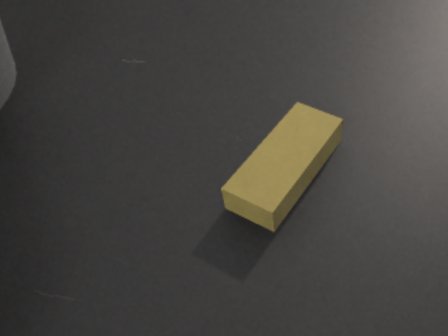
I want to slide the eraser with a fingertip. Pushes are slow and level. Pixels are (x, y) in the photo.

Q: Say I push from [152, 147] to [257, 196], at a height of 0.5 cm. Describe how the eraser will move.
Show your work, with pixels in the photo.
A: In the photo, it goes mostly right.
The center of mass is at [286, 162].
The push's line passes below the center of mass.
Pushing right, below the center of mass, turns it counterclockwise.
Answer: It slides, and turns counterclockwise by about 40° (seen from above).
